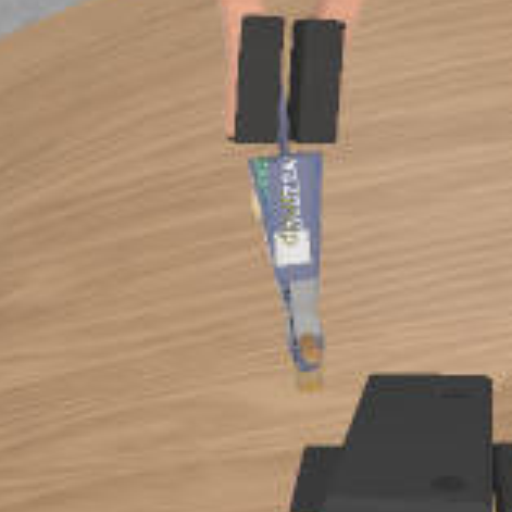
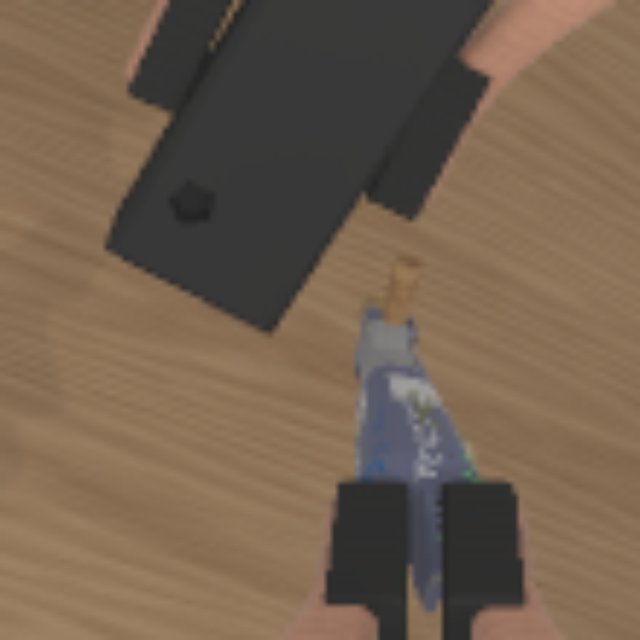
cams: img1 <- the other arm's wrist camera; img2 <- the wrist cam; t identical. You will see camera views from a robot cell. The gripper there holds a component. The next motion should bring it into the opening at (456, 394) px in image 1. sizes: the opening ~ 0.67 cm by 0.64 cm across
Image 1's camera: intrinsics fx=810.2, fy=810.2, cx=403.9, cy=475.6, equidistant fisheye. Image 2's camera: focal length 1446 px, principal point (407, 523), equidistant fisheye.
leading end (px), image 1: (310, 388)
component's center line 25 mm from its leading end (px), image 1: (297, 277)
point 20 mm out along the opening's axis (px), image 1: (457, 304)
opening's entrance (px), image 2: (192, 205)
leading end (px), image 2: (377, 309)
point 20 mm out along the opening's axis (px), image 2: (182, 259)
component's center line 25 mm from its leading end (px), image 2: (394, 395)
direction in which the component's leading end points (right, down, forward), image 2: [-0.11, -0.59, 0.80]
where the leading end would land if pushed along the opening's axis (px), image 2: (377, 308)
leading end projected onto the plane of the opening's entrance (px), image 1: (310, 390)

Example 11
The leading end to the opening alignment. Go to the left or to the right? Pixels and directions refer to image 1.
right

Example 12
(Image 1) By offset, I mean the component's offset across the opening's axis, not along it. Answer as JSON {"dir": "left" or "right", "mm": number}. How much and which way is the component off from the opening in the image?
{"dir": "left", "mm": 31.5}

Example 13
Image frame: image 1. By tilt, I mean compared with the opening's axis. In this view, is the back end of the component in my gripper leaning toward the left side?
Yes

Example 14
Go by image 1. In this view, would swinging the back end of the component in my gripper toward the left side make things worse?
Yes

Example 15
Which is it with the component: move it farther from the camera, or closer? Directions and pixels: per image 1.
Move it closer to the camera, 4.6 mm.

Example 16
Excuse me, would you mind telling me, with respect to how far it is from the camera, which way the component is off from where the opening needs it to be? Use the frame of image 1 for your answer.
Too far from the camera

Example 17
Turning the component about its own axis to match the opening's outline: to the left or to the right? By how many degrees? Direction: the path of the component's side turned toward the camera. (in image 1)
Can't tell exactly from this view: somewhere between 41° left and 4° left. I'd look again from closer, or from another side.
